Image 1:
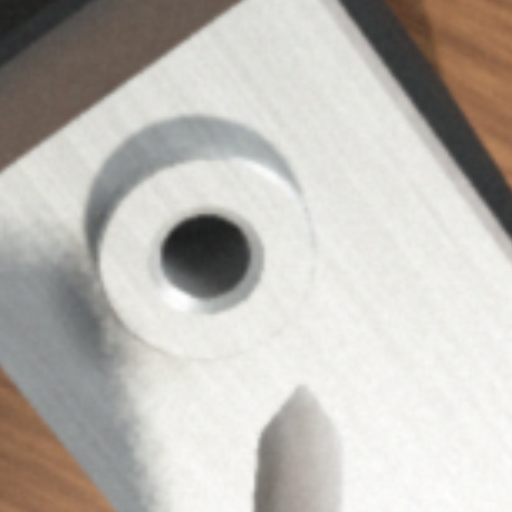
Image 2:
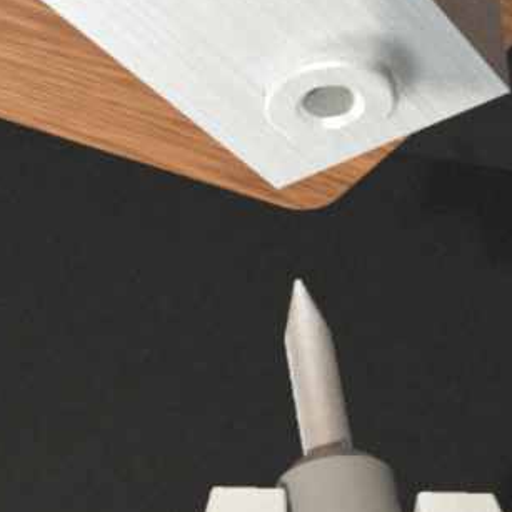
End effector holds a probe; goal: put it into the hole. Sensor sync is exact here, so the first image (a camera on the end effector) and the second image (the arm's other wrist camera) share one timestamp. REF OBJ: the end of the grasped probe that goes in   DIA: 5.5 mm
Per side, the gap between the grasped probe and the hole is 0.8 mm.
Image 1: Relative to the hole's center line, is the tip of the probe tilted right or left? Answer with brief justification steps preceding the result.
Tip at (303, 388)
10 mm back along its center line: (299, 462)
If it were straight, that would be at (320, 448)
The difference has a component of 23.0 px left
At about 16.18 px/mm, that's 23.0 / 16.18 = 1.4 mm
Its tail end leans asin(1.4 / 10) = 8° that way, so its tip points right
=> Right
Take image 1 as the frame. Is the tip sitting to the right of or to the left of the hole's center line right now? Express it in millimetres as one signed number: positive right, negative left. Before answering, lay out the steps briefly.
Tip at (303, 388), hole at (206, 260)
Gap along the axis ≈ 26.9 mm
Pushed straight in, it lands at (266, 257)
Its miss has a component of 59.2 px right
Scale that way ≈ 13.07 px/mm
Offset = 59.2 / 13.07 = 4.5 mm
=> +4.5
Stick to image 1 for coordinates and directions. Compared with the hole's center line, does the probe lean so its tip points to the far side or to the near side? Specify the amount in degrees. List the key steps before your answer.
If it were straight, the probe would be seen about 23° from end-on
It's seen about 28° from end-on
Its tail end leans 28 - 23 = 5° to the far side, so its tip points to the near side
=> Near side, 5°
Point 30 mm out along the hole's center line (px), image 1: (236, 409)
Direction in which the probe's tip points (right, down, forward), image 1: [0.21, -0.44, 0.87]
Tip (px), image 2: (297, 281)
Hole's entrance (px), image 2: (329, 107)
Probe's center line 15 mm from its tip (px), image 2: (316, 384)
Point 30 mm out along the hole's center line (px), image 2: (336, 302)
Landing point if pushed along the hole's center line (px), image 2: (294, 109)
